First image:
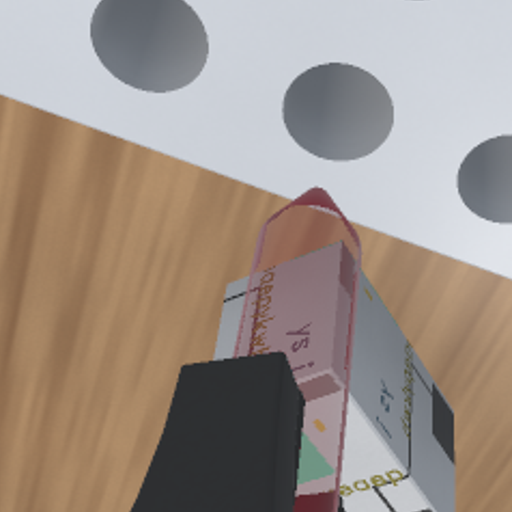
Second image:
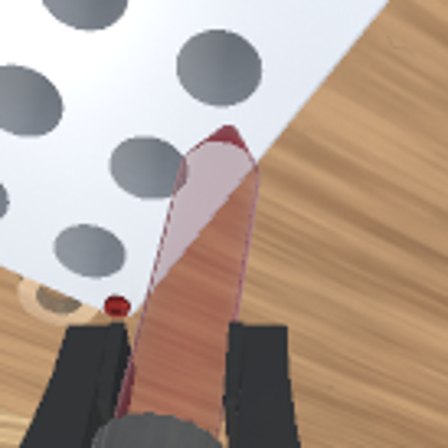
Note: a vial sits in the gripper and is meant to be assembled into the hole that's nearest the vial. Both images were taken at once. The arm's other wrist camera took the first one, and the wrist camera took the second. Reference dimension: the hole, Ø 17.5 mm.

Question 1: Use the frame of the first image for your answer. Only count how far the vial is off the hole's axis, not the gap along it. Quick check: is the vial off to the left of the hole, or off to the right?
It's off to the left.
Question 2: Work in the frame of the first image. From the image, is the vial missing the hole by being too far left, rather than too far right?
Yes
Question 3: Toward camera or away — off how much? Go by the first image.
3.6 mm away from the camera.
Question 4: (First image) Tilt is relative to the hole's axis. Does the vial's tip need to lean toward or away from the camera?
It needs to lean toward the camera.
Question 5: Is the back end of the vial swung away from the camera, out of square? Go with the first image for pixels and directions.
No
